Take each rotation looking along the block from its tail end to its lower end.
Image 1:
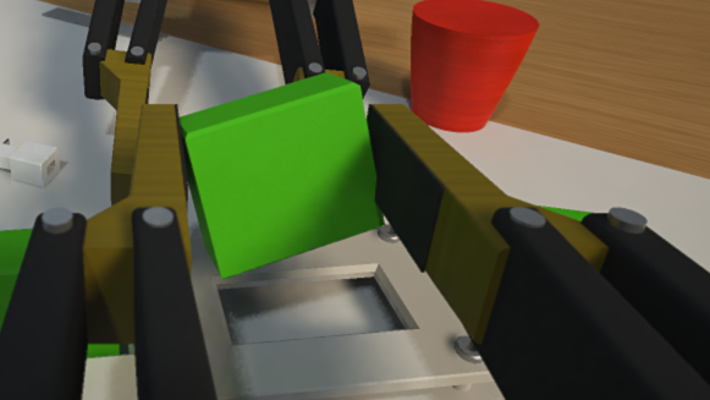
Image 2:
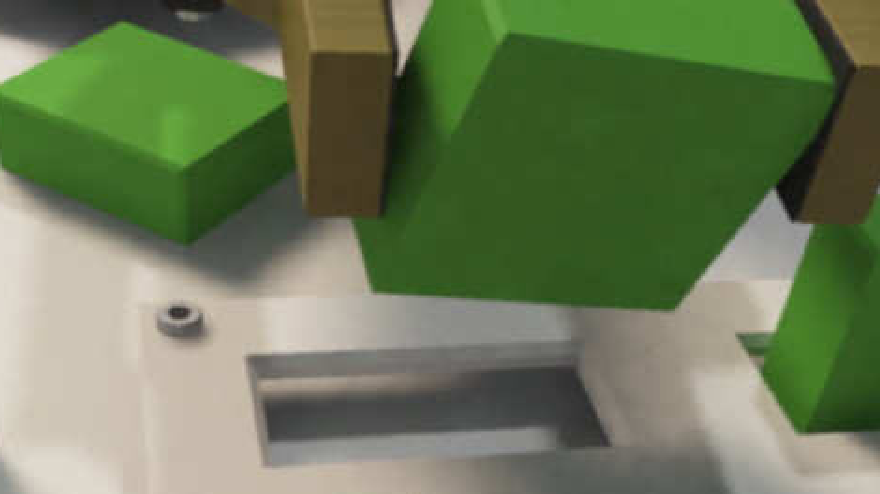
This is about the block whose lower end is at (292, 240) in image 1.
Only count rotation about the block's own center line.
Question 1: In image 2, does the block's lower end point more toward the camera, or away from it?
away
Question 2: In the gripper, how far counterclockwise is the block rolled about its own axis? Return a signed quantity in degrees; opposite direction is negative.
9
